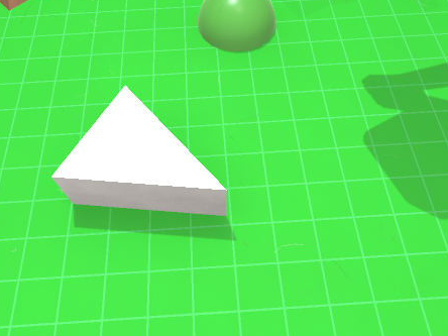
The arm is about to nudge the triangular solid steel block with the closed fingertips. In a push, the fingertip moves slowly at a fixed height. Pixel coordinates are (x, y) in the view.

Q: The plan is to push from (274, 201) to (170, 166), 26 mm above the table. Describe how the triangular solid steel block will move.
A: It slides, and turns clockwise by about 20° (seen from above).
